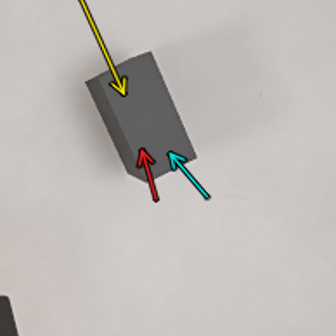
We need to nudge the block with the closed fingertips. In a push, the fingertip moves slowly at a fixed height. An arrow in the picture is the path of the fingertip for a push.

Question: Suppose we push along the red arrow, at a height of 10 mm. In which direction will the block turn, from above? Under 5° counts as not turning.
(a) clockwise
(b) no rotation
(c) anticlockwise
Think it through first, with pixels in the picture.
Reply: The push goes from (156, 199) to (142, 150).
In the picture, it goes mostly up.
The center of mass is at (138, 117). Projected to the push's height, it's at (133, 117).
The push's line passes through the center of mass.
Pushing up, through the center of mass, slides it with almost no turn.
Answer: b
